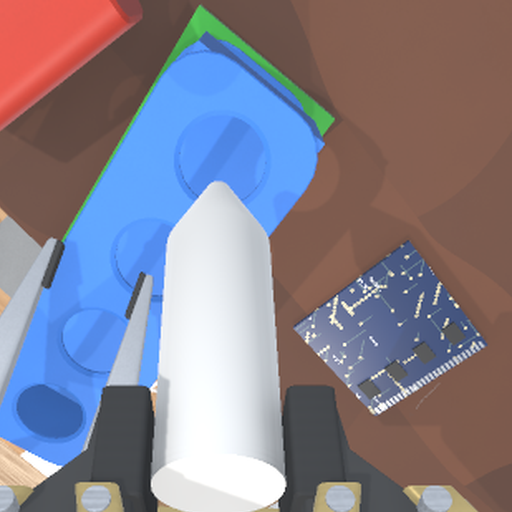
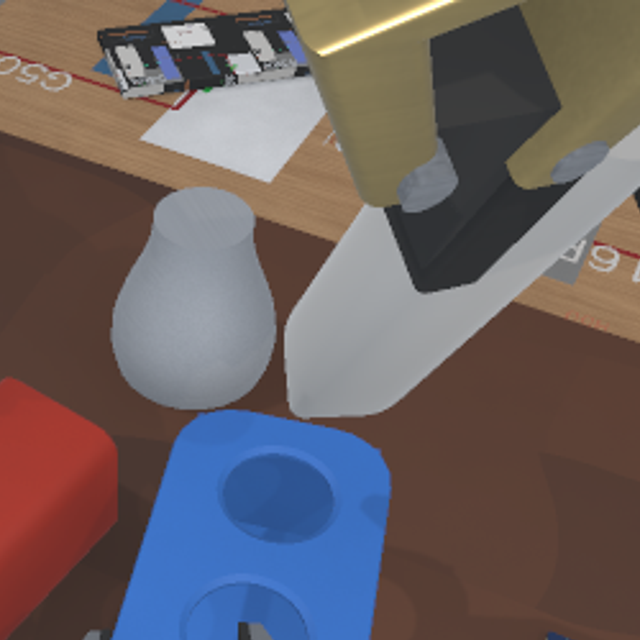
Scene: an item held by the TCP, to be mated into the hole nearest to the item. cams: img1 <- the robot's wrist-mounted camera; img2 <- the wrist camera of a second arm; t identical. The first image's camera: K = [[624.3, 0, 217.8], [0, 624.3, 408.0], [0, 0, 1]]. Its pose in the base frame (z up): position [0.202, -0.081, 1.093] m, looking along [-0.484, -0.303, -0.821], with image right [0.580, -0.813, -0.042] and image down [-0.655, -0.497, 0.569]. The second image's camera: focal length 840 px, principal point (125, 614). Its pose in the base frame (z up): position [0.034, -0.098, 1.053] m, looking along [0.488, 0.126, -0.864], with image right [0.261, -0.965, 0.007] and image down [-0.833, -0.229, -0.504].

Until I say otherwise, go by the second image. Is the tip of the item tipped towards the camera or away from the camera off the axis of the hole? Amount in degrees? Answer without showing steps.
Away, 16°
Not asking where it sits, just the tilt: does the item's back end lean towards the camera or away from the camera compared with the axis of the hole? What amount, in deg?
Towards, 16°
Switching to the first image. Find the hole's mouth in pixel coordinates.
(222, 162)
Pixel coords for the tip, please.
(218, 191)
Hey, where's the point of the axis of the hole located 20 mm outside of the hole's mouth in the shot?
(219, 181)
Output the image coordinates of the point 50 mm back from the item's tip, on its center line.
(218, 341)
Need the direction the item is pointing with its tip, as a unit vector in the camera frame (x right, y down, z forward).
[0.00, -0.83, 0.56]
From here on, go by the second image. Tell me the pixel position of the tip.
(303, 403)
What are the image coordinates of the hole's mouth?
(279, 492)
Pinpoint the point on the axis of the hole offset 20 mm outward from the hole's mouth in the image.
(294, 432)
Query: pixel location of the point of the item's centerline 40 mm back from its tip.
(400, 293)
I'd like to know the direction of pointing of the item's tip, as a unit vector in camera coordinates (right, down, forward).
[-0.17, 0.18, 0.97]
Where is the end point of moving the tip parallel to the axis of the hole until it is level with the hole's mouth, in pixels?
(279, 493)
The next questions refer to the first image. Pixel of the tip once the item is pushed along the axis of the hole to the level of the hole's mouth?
(222, 163)
